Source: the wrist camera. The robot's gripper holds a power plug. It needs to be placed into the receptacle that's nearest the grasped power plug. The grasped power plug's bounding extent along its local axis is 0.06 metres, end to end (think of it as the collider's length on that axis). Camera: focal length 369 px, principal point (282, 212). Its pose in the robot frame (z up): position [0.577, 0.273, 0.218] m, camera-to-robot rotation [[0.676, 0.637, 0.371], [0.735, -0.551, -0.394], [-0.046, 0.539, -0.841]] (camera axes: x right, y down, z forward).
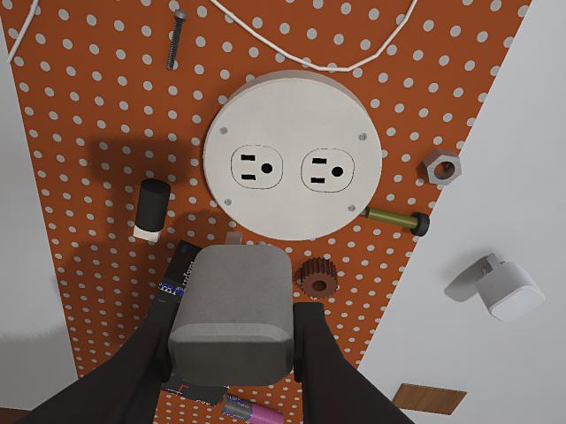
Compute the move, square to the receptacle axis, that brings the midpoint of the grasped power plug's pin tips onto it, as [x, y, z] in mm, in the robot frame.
[-4.9, 0.3, 0.0]

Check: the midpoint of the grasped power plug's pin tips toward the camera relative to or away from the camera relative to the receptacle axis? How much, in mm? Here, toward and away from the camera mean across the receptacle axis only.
away, 3.0 mm

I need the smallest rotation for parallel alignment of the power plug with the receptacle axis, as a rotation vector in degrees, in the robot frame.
[3, 0, 0]

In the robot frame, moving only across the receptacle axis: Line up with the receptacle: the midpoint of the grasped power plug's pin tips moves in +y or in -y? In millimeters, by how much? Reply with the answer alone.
+y, 0.3 mm

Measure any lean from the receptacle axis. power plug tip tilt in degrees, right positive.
-2

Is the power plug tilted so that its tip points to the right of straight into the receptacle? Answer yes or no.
no

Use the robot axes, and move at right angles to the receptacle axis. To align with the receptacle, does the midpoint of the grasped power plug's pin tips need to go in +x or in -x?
-x

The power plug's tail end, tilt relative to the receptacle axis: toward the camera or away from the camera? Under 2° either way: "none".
toward

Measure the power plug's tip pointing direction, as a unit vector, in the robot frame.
[0.00, -0.06, -1.00]

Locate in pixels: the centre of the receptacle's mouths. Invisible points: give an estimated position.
(256, 167)

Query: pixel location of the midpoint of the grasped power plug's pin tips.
(247, 244)

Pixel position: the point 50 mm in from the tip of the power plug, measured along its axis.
(234, 335)

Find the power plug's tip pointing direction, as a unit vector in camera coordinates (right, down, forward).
[0.00, -0.51, 0.86]

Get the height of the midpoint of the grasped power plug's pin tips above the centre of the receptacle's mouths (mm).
68.9 mm

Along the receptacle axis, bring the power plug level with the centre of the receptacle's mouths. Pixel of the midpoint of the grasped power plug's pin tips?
(262, 173)

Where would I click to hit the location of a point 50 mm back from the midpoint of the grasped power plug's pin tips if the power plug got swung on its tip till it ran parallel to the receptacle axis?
(228, 339)

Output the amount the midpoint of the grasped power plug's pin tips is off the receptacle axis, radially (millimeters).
4.9 mm
